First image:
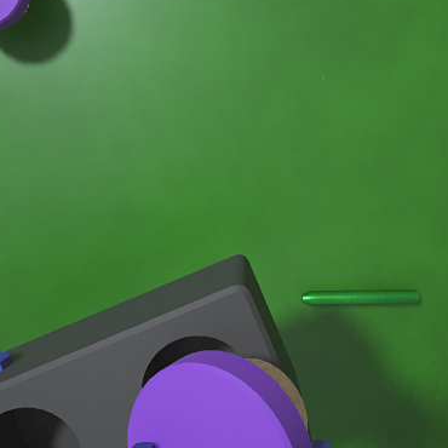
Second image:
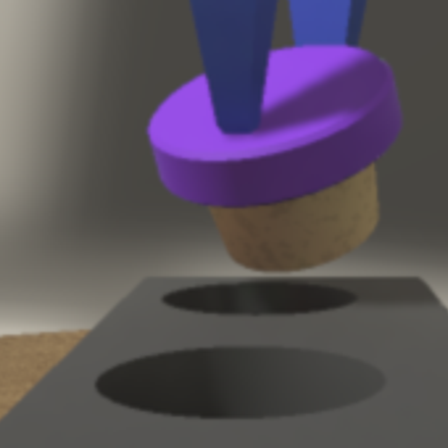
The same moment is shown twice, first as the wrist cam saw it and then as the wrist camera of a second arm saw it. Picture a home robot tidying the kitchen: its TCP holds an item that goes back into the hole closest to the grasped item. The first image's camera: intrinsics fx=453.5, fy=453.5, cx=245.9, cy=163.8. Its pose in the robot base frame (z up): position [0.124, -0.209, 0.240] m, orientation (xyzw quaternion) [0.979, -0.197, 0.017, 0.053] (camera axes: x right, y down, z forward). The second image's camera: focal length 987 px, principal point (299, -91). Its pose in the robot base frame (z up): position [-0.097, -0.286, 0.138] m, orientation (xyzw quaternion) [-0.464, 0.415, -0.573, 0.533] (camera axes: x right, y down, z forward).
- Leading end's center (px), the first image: (257, 412)
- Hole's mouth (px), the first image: (197, 391)
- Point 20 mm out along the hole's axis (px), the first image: (190, 432)
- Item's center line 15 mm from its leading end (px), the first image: (231, 440)
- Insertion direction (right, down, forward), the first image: [-0.01, -0.02, 1.00]
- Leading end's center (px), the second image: (302, 226)
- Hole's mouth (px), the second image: (259, 297)
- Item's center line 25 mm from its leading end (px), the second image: (273, 106)
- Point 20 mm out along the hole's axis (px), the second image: (260, 177)
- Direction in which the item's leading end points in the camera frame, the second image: [0.22, 0.95, 0.21]
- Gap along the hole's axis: 10.3 mm
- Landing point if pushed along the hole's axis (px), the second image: (302, 282)
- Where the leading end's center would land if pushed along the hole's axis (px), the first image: (256, 393)
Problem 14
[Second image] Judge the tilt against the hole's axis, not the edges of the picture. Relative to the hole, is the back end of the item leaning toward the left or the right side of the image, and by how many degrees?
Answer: Toward the left side, 13 degrees
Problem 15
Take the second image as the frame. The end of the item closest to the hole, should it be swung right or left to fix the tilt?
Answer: It should be swung left.
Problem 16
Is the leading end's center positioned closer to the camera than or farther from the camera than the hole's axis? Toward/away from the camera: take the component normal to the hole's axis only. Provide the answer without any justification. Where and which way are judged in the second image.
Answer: Farther
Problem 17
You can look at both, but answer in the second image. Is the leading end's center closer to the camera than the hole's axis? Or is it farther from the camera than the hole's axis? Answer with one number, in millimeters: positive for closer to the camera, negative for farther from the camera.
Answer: -15.8
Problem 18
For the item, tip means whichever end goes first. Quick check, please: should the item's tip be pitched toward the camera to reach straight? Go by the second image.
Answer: Yes
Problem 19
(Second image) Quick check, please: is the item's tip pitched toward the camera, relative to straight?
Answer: No
